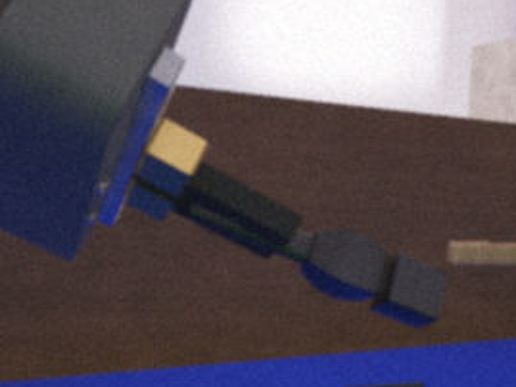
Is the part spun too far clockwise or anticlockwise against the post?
anticlockwise
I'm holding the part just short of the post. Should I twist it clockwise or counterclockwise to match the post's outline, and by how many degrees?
Clockwise, 24 degrees.
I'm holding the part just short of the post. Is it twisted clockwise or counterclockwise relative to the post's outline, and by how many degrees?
Counterclockwise, 24 degrees.
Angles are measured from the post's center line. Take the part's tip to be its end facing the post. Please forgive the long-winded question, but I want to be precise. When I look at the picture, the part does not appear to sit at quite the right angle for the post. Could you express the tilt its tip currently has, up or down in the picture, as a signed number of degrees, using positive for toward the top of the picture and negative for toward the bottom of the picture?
-21°
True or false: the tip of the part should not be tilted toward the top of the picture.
False
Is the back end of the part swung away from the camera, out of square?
No
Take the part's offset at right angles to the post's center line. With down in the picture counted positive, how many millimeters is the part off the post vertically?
18.5 mm
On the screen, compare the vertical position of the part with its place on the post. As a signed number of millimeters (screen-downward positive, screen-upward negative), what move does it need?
-18.5 mm
